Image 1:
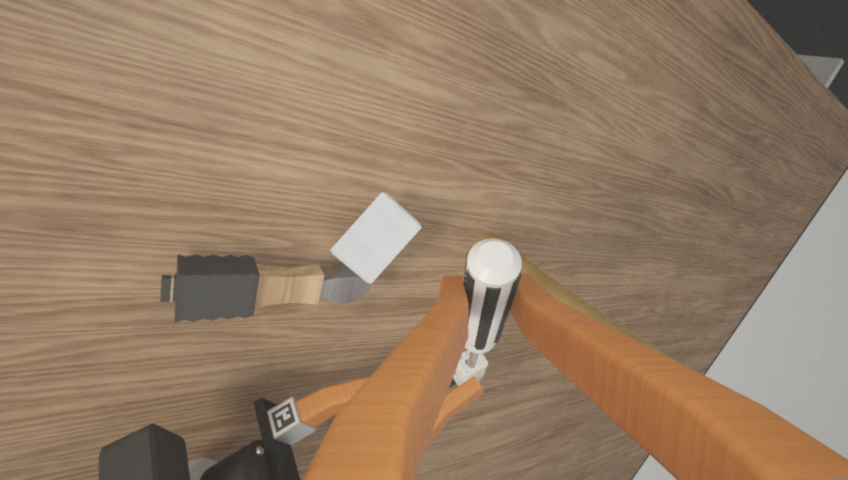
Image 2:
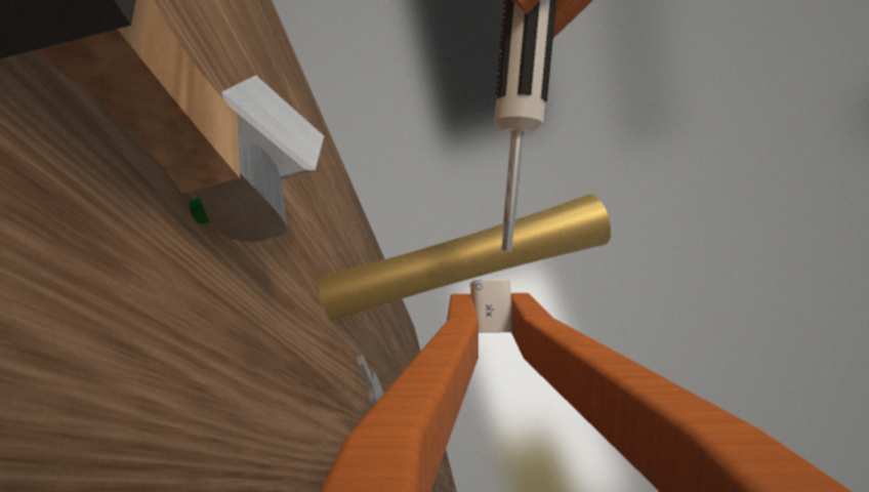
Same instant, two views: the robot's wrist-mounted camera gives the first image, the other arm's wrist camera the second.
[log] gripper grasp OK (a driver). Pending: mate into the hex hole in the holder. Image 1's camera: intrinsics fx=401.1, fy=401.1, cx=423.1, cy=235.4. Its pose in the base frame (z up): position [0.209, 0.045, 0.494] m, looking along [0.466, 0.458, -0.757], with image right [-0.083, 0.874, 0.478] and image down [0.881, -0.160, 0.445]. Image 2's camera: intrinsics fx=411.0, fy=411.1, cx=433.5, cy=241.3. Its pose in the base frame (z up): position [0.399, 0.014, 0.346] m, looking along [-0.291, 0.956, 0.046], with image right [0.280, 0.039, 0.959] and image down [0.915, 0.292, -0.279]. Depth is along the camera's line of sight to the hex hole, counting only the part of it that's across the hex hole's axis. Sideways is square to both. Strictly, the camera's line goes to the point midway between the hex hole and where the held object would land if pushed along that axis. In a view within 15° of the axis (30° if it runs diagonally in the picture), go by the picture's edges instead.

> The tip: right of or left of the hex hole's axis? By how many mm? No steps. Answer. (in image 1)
Right, 2.1 mm

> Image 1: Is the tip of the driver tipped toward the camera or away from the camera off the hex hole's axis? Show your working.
If it were straight, the driver would be seen about 28° from end-on
It's seen about 17° from end-on
Its rear end leans 28 - 17 = 11° toward the camera, so its tip points away from the camera
Answer: Away

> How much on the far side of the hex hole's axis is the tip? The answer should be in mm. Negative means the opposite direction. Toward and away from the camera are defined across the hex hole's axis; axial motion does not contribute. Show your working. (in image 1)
Image 1: tip at x=471, y=364, hex hole at x=468, y=362
Image 2: tip at x=506, y=251, hex hole at x=490, y=280
Let g be the gap along the axis, d the offset away from image 1's camera, and s the offset to the right in image 1
s ≈ 2.1 mm
In image 1 it looks -0.6 mm out along the axis: 0.48 g + 0.88 d - 0.01 s = -0.6
In image 2 it looks 9.9 mm out along the axis: 1.0 g - 0.03 d - 0.04 s = 9.9
Solving: g = 9.8 mm, d = -6.0 mm
Answer: -6.0

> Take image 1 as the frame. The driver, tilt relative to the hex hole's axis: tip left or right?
Right

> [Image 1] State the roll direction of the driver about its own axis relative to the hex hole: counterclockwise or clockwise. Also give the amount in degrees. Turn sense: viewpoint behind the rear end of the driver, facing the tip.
Unclear from this view: somewhere between 17° clockwise and 13° counterclockwise. I'd look again from closer, or from another side.

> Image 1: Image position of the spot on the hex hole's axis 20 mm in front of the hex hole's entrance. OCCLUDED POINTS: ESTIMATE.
x=474, y=344

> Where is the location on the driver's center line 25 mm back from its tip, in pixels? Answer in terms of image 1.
x=475, y=349

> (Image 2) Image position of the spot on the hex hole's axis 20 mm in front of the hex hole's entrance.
x=488, y=224

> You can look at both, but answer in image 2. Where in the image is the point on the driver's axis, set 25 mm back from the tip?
x=513, y=179

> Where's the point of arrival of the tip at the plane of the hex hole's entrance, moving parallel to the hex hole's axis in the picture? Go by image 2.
x=507, y=279

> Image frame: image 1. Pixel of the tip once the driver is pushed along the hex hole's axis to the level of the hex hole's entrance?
x=468, y=373

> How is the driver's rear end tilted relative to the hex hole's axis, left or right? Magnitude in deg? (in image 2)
Right, 7°

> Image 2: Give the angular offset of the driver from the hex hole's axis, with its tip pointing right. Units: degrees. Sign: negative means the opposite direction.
-7

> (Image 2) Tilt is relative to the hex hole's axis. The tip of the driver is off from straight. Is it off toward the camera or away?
away
